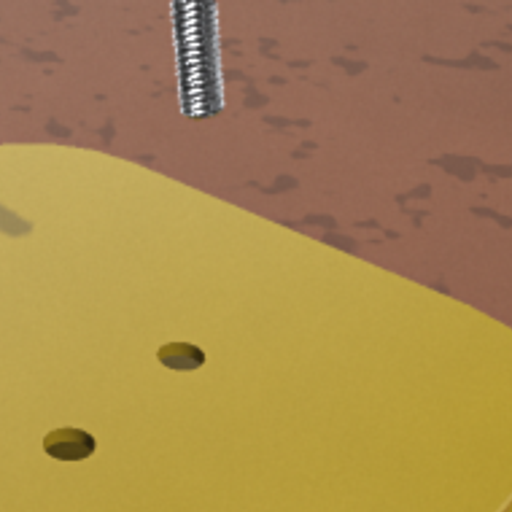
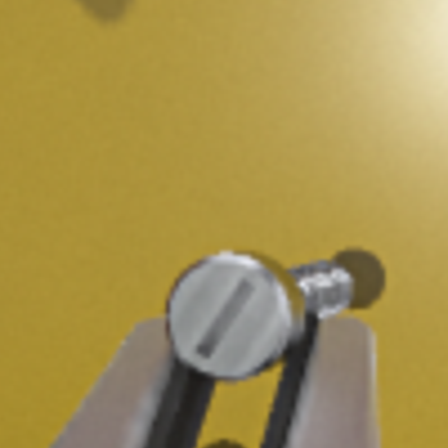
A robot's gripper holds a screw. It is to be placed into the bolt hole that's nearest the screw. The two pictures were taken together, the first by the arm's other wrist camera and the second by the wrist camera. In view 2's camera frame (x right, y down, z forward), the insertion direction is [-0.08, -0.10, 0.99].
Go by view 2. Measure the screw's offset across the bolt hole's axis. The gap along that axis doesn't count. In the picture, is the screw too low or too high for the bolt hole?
It's too high in the picture.
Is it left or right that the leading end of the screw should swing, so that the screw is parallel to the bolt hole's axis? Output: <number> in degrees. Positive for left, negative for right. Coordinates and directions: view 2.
10.2
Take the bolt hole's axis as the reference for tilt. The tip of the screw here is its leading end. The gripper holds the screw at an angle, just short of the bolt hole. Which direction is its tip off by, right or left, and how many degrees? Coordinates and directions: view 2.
Right, 10.2 degrees
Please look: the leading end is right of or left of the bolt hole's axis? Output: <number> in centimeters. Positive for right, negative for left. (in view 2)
-0.01
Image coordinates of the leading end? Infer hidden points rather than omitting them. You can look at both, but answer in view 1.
(202, 110)
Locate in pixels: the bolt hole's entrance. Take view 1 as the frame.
(181, 356)
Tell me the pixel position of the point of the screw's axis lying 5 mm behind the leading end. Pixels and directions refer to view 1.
(197, 53)
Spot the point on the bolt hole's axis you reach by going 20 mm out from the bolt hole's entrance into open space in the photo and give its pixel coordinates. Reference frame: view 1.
(199, 171)
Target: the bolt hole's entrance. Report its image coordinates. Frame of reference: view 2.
(354, 279)
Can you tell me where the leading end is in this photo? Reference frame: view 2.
(326, 288)
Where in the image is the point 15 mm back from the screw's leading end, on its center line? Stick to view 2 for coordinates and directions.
(262, 307)
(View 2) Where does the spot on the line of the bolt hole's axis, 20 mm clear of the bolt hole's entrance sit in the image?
(334, 312)
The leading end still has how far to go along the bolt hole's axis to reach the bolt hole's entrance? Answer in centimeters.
2.46 cm
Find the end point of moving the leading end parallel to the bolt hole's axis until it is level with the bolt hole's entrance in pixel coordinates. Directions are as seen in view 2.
(352, 251)
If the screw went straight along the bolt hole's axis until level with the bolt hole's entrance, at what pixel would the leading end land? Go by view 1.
(179, 343)
